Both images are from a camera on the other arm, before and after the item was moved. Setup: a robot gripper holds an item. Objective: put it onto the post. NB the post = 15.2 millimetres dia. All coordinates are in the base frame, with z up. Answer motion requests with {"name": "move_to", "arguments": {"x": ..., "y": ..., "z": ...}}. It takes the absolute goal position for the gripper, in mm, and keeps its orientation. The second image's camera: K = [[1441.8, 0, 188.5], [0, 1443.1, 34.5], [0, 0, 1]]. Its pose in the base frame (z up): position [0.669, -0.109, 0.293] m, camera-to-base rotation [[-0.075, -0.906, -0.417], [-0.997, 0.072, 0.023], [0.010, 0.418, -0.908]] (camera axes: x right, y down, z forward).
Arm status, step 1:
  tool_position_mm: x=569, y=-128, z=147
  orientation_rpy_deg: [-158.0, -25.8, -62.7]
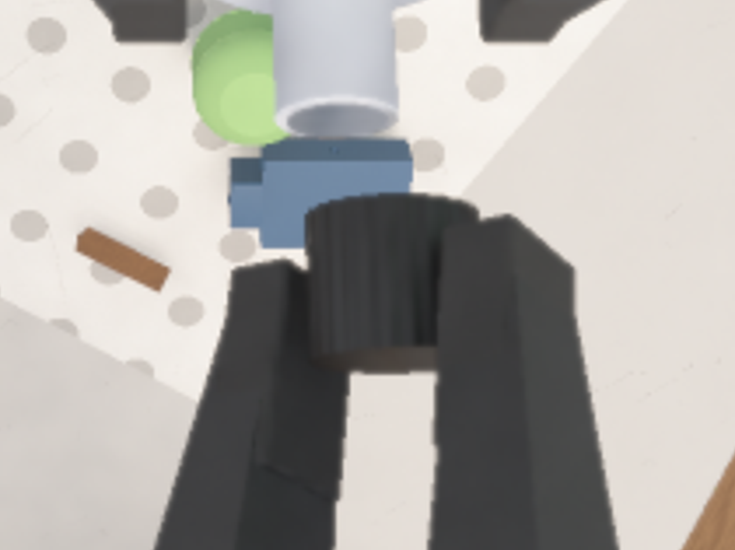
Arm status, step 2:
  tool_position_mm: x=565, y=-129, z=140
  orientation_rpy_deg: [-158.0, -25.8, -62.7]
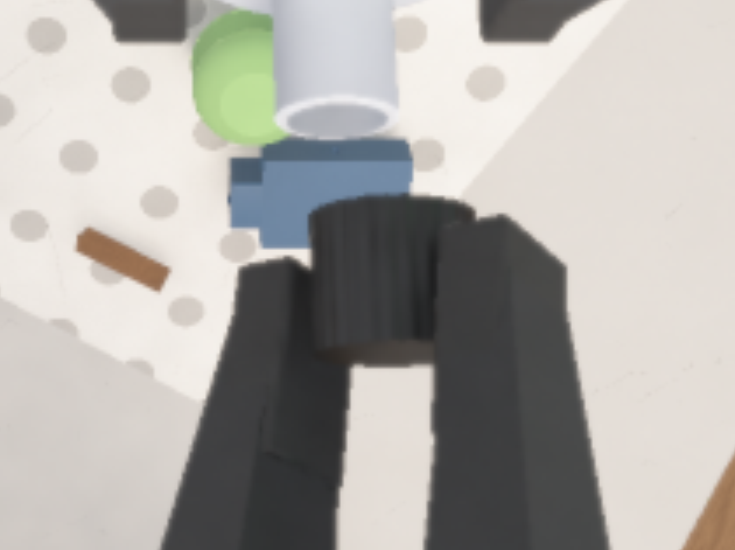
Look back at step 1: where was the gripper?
x=569, y=-128, z=147

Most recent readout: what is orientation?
[-158.0, -25.8, -62.7]
